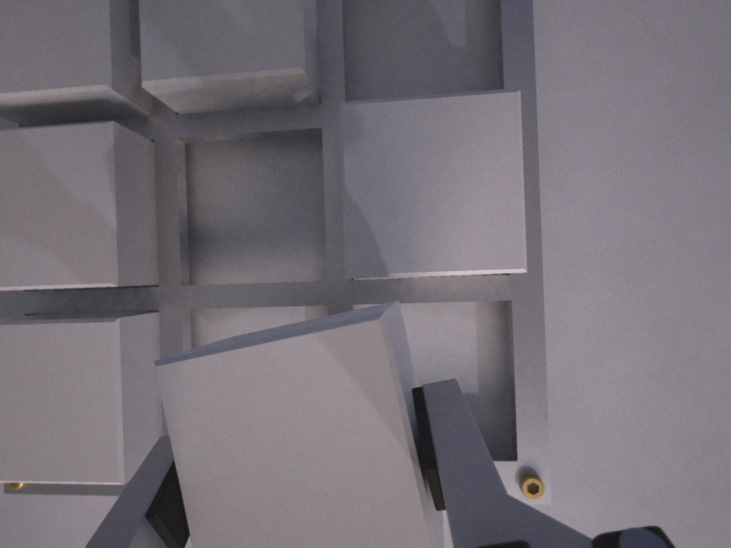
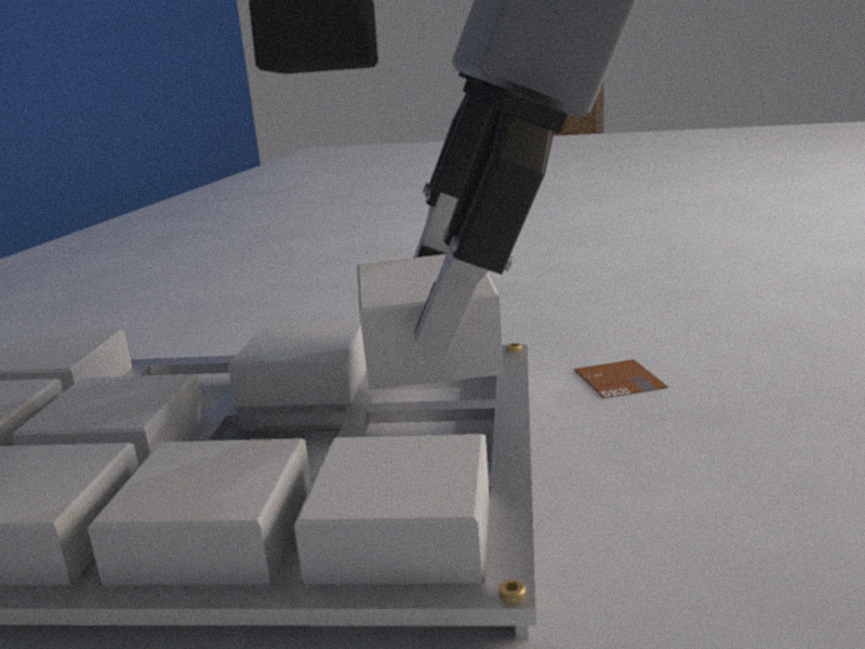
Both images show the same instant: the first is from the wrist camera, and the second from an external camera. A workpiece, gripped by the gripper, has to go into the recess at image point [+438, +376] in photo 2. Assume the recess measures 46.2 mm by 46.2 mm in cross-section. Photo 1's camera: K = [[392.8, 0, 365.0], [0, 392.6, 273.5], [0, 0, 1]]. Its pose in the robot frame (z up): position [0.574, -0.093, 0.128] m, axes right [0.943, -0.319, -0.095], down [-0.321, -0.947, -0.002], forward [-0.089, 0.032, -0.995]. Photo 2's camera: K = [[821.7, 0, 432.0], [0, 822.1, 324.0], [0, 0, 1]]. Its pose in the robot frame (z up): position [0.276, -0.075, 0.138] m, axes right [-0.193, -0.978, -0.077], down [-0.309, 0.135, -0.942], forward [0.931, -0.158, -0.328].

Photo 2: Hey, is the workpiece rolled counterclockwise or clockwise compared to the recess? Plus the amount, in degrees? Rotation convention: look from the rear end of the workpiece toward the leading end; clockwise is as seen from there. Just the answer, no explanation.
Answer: 11° counterclockwise
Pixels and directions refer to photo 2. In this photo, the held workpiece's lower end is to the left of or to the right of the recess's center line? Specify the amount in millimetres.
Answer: 2.4 mm left
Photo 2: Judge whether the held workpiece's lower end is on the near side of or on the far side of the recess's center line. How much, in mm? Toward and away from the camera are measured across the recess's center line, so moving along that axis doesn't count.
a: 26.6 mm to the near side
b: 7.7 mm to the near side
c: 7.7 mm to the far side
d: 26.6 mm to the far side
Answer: a
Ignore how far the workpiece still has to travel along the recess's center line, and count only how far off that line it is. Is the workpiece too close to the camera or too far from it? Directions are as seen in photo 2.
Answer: Too close
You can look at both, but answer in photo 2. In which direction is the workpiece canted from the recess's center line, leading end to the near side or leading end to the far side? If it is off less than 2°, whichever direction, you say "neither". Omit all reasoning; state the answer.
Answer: Far side
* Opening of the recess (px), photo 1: [433, 381]
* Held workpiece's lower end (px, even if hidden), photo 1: [331, 407]
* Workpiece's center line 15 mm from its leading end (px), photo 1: [312, 431]
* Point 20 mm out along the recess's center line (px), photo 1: [439, 403]
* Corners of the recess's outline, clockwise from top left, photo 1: [352, 304], [511, 300], [517, 461], [357, 459]
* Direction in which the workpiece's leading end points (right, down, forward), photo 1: [0.17, 0.00, 0.98]
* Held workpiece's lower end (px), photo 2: [430, 354]
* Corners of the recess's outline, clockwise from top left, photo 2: [389, 356], [498, 353], [495, 399], [371, 403]
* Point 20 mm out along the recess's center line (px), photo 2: [434, 329]
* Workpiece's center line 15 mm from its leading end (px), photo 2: [426, 316]
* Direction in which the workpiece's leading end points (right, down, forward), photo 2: [0.08, 0.91, 0.40]
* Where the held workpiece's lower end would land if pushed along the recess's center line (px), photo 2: [434, 405]
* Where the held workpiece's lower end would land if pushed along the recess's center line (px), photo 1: [343, 385]
